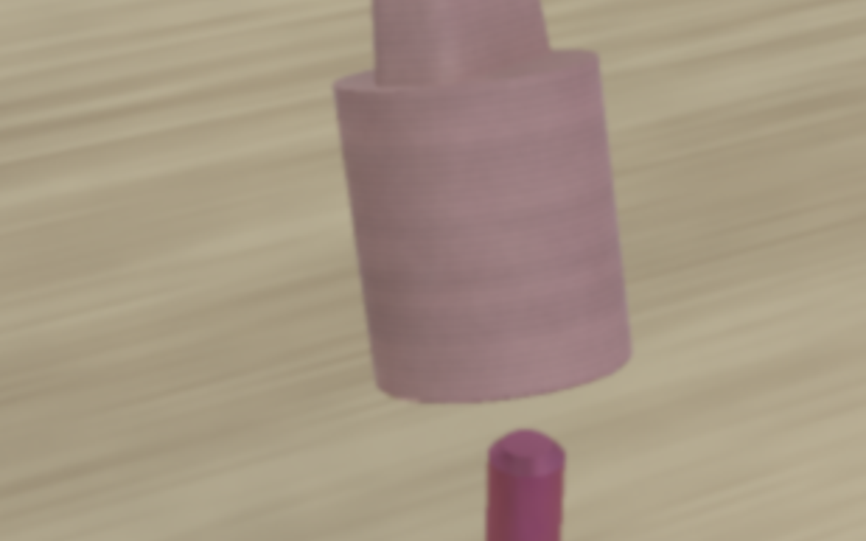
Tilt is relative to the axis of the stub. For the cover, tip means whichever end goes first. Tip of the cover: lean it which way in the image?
Left
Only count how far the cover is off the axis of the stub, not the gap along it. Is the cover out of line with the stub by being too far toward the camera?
Yes
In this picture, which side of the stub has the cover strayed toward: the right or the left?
It has strayed toward the left.
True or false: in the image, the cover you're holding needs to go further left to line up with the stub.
False
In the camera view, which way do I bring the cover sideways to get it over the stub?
To the right
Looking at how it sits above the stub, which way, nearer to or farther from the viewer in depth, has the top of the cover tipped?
Away from the viewer
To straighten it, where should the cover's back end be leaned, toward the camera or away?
It should be leaned toward the camera.
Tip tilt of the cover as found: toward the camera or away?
As found, the tip is tilted 19° toward the camera.
